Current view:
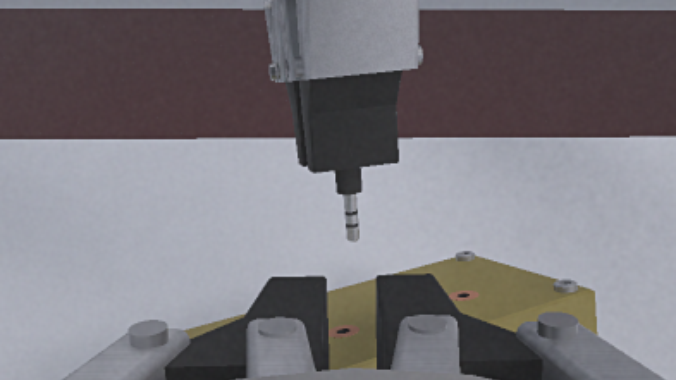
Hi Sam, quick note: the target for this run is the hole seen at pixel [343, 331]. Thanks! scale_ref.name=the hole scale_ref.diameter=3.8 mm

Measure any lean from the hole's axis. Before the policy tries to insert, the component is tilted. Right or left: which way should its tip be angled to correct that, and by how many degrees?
Right, 2 degrees

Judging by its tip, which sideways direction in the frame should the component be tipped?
Right

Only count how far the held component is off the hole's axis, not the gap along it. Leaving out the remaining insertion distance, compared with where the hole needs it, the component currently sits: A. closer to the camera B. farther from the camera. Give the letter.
B

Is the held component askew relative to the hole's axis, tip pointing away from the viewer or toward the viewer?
away

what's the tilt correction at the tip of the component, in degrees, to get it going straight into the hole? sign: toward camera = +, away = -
+6°
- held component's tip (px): [353, 240]
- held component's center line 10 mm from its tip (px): [350, 205]
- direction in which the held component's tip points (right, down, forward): [0.08, 0.95, 0.31]
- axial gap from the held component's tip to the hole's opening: 23 mm
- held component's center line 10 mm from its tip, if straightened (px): [348, 204]
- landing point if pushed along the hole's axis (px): [363, 318]
